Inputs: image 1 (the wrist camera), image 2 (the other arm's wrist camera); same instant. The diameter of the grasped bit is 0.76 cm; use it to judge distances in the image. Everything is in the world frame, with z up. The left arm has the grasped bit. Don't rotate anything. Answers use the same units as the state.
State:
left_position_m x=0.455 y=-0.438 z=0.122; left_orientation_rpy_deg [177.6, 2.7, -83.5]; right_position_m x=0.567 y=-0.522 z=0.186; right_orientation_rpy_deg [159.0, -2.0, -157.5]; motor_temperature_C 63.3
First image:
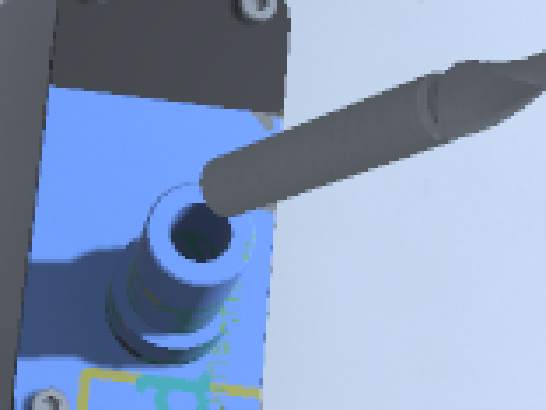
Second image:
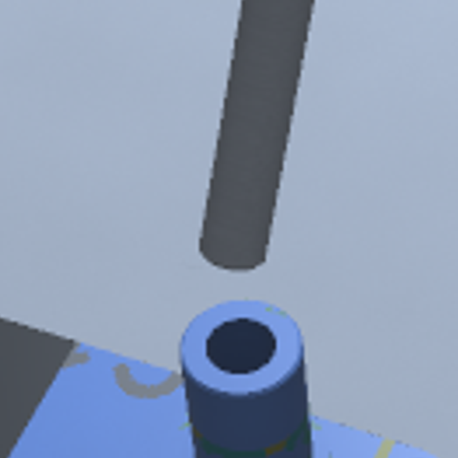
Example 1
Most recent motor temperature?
63.3 C
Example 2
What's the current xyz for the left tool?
x=0.455 y=-0.438 z=0.122
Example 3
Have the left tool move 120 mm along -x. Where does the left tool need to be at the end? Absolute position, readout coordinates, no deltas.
x=0.335 y=-0.438 z=0.122
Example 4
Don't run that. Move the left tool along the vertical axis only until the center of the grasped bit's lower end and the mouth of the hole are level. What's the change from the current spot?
x=0.000 y=0.000 z=-0.016
